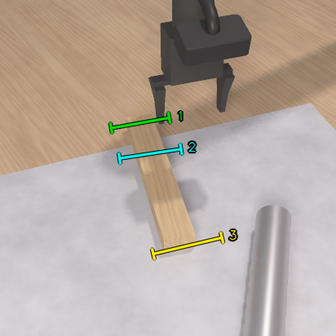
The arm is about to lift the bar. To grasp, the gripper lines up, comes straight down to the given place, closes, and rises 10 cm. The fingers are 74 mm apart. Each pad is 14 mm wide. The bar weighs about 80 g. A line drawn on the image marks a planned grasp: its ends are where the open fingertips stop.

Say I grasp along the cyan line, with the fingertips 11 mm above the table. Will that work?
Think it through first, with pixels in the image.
Open fingertips: [119, 158] and [181, 149]
Way in: clear.
The fingers overlap it by 9 mm from their tips.
Width at the pads: 32 mm
Once gripped, the pads press on it head-on.
Weight: about 80 g
Center of mass: [157, 176], 40 mm horizontally from the middle of where it's gripped
The pads can hold that.
Answer: Yes
